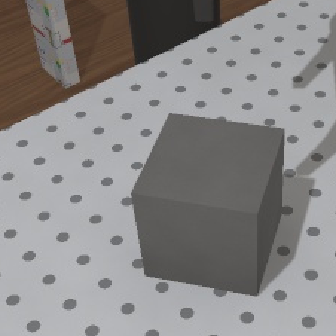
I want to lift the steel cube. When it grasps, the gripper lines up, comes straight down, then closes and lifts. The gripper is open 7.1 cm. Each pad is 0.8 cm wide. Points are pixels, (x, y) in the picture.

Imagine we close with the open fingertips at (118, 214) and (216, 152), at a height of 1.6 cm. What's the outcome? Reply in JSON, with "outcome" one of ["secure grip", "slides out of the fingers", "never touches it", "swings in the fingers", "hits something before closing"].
{"outcome": "slides out of the fingers"}
